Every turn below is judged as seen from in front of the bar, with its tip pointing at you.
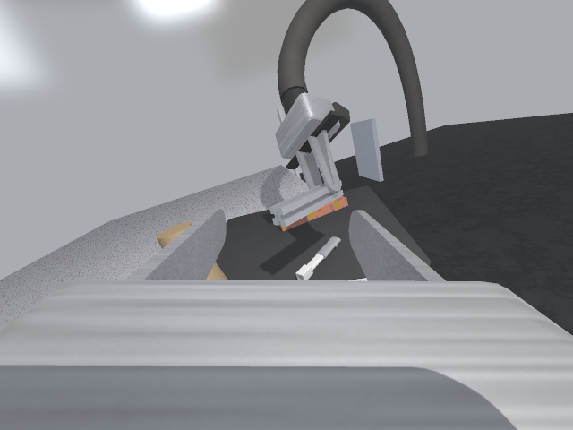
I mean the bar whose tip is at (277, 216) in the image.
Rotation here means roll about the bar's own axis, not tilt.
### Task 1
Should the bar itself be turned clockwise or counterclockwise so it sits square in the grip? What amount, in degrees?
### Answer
counterclockwise, 30°

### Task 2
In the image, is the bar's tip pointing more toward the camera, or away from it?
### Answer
toward

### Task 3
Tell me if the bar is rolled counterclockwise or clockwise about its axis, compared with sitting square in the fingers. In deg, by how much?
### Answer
clockwise, 30°
